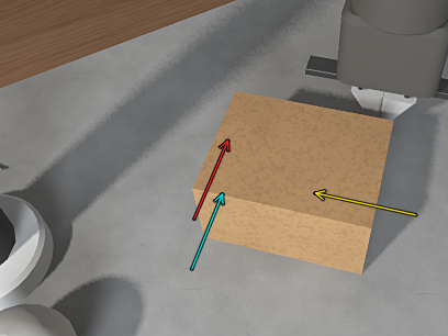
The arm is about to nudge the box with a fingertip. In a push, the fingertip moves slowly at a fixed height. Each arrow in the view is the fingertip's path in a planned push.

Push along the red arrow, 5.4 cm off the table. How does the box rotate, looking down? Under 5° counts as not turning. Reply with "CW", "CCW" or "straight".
CW

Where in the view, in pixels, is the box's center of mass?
(296, 180)

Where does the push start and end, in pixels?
From (194, 219) to (227, 140)
